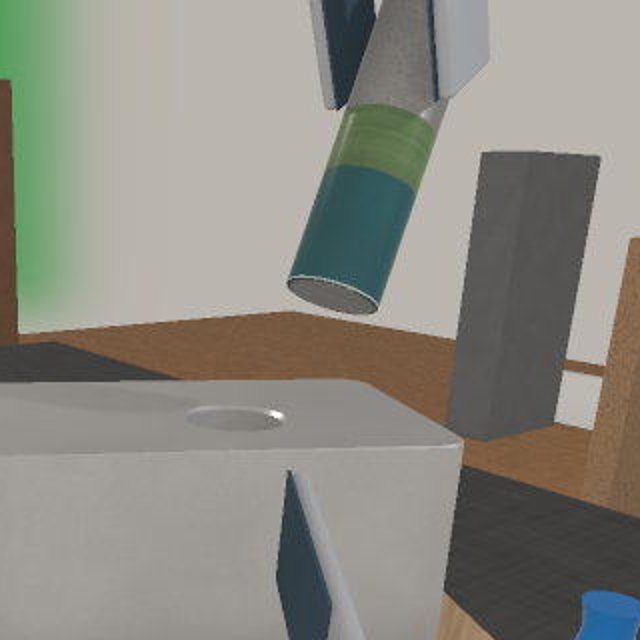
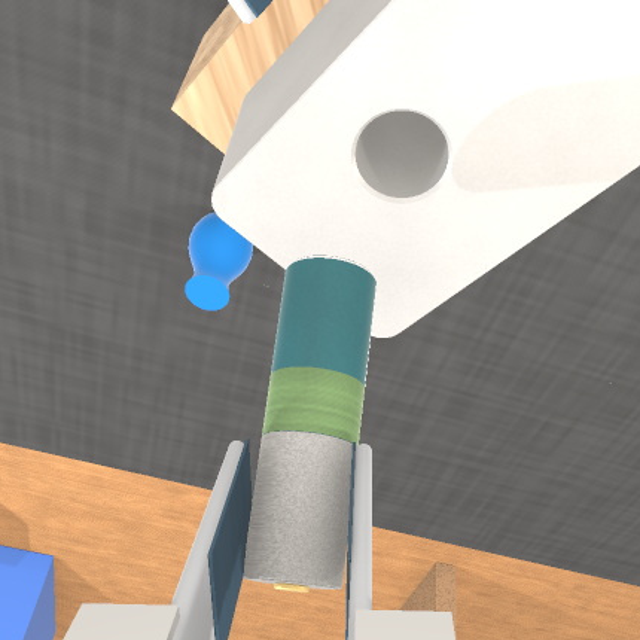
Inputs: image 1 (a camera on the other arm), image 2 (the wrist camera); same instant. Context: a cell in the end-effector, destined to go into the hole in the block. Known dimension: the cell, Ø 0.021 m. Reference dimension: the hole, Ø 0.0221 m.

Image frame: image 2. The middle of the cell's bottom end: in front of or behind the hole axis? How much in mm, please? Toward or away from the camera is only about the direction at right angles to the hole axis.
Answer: 15.3 mm behind
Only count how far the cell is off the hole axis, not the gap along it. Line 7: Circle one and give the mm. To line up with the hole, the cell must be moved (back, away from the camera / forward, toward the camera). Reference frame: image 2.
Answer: Forward, toward the camera, 15.3 mm
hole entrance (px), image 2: (401, 158)
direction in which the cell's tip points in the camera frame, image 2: [0.11, -0.97, 0.22]
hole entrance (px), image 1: (234, 417)
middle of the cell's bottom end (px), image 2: (331, 276)
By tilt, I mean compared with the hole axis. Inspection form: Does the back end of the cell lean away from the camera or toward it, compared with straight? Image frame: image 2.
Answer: The back end leans 26° away from the camera.
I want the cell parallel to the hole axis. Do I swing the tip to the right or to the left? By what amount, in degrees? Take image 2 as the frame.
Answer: 1° left
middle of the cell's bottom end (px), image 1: (331, 298)
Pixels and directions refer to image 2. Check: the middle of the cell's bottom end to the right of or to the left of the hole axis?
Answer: left
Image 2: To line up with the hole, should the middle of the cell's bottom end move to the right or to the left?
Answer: right
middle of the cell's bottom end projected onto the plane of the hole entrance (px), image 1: (320, 416)
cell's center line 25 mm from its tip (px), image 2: (318, 380)
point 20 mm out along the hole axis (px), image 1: (239, 329)
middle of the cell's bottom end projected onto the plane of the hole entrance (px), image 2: (340, 208)
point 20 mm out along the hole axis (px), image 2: (398, 207)
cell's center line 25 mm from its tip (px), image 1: (367, 191)
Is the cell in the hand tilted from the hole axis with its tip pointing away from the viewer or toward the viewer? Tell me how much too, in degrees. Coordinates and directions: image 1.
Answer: 22° toward
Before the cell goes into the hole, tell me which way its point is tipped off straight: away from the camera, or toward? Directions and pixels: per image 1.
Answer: Toward
